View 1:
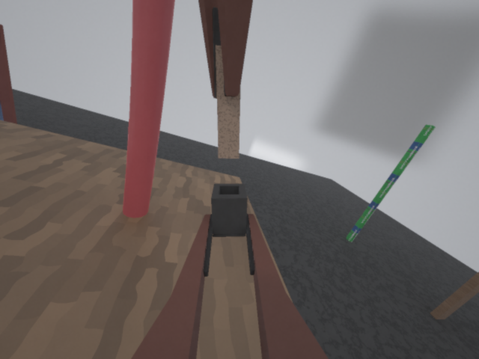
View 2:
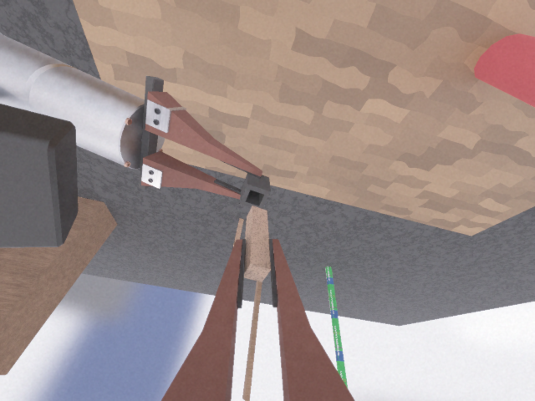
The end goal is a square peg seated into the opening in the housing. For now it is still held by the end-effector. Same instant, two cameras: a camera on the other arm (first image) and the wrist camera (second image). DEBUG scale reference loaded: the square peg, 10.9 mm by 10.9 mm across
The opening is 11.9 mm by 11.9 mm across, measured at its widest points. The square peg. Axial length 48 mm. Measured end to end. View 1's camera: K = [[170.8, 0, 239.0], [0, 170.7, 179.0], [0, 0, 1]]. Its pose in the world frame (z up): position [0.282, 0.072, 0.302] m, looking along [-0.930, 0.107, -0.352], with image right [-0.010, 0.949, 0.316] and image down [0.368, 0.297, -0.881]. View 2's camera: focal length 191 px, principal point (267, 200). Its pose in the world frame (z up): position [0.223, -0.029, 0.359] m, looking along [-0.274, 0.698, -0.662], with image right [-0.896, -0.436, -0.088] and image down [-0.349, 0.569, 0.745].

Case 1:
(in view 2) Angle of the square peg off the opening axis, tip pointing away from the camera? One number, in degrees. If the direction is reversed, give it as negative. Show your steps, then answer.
Tip at (256, 213)
30 mm back along its center line: (256, 245)
If it were straight, that would be at (256, 245)
The difference has a component of 0.0 px towards the camera
At about 1.24 px/mm, that's 0.0 / 1.24 = 0.0 mm
Its rear end leans asin(0.0 / 30) = 0° that way
=> 0

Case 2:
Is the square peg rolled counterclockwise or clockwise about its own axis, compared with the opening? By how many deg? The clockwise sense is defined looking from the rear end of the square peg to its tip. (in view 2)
Clockwise, 2°

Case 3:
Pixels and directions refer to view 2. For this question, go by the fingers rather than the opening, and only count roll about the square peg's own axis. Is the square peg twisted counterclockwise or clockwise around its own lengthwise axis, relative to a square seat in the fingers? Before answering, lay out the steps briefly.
Across its tip, its midline runs from (249, 211) to (263, 216)
Square in the fingers, that would run from (248, 213) to (264, 213)
So it's rolled about 23° clockwise
=> Clockwise

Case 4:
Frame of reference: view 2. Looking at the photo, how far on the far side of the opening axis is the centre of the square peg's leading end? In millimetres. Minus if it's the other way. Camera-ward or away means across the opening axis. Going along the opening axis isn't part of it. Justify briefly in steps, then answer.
View 2: tip at (256, 213), opening at (254, 198)
View 1: tip at (229, 155), opening at (229, 189)
Let g be the gap along the axis, d the offset away from view 2's camera, and s the offset to the right in view 2
s ≈ 1.6 mm
In view 2 it looks 11.0 mm out along the axis: 0.53 g + 0.85 d - 0.01 s = 11.0
In view 1 it looks 18.8 mm out along the axis: 0.91 g + 0.15 d + 0.4 s = 18.8
Solving: g = 19.9 mm, d = 0.6 mm
=> 0.6
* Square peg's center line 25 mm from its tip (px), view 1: (229, 106)
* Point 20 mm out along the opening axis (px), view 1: (229, 156)
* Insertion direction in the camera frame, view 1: [-0.02, 0.93, 0.37]
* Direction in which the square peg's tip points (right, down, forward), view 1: [-0.02, 0.93, 0.37]
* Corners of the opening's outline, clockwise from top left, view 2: (250, 189), (264, 194), (259, 206), (245, 201)
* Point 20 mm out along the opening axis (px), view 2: (254, 213)
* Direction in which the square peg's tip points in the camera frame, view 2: [-0.04, -0.54, 0.84]
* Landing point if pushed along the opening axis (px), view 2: (256, 198)
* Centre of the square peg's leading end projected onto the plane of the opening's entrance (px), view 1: (229, 188)
